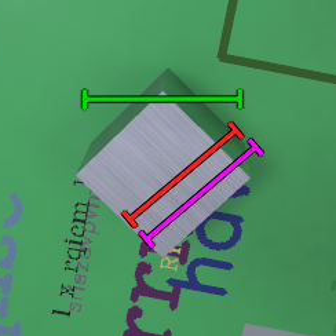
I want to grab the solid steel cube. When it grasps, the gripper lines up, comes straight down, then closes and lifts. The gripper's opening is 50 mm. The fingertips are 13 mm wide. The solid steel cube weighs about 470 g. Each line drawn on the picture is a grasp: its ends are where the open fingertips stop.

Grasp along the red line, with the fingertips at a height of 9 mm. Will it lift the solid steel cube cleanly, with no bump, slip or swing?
Yes.
